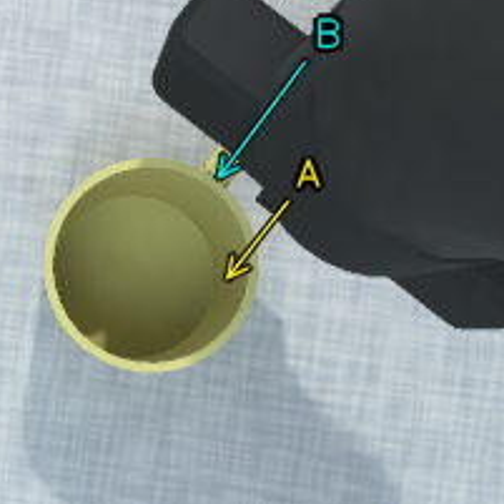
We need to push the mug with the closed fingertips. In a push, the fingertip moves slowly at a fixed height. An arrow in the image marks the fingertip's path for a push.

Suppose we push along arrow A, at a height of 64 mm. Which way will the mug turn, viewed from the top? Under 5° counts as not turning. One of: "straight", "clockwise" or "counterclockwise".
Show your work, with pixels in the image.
The push goes from (288, 201) to (228, 277).
In the image, it goes mostly down.
The center of mass is at (148, 261). Projected to the push's height, it's at (154, 256).
The push's line passes right of the center of mass.
Pushing down, right of the center of mass, turns it clockwise.
Answer: clockwise
